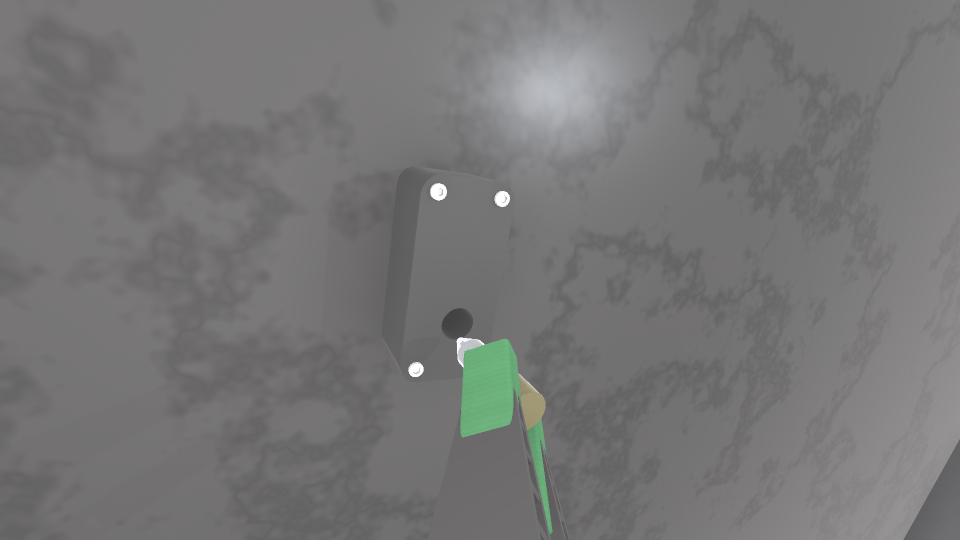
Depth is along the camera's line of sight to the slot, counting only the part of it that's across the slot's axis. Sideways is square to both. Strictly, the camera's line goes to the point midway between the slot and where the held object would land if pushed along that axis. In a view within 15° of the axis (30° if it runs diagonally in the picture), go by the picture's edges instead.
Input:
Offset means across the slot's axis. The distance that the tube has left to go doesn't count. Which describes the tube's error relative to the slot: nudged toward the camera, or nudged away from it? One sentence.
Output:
It's nudged away from the camera.

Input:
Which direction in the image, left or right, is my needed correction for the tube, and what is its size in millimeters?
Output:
Right, 3.4 mm

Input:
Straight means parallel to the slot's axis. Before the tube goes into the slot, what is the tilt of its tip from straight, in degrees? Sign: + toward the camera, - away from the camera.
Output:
+1.8°
